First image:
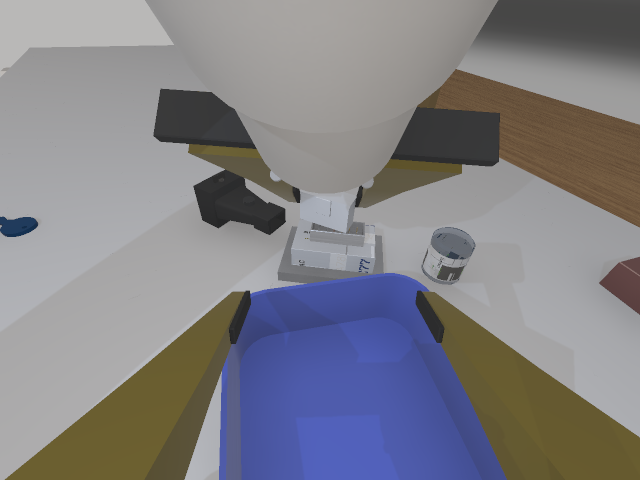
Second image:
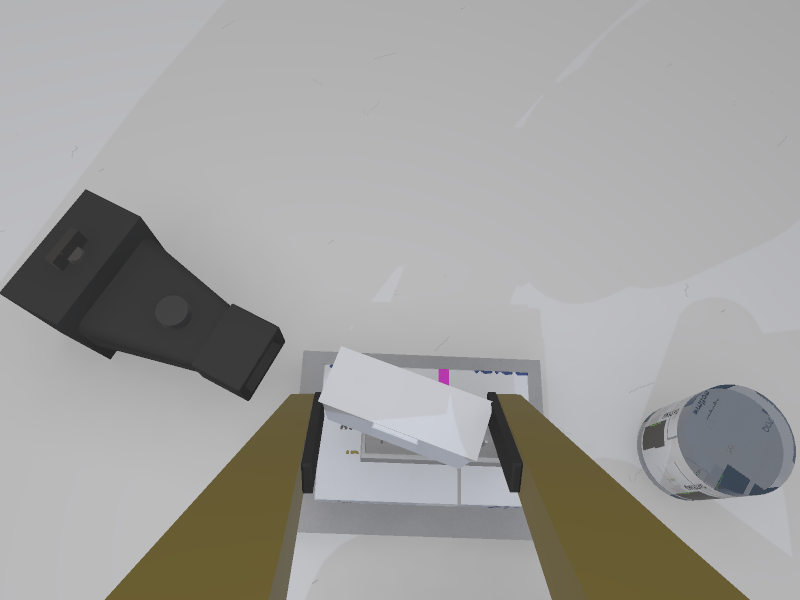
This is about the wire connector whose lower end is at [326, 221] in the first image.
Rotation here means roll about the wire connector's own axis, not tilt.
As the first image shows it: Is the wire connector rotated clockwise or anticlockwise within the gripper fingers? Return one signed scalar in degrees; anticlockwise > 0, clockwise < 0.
-21
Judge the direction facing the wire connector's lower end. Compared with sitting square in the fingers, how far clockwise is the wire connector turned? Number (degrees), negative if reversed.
-21
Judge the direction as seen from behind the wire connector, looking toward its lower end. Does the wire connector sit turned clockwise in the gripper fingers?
yes
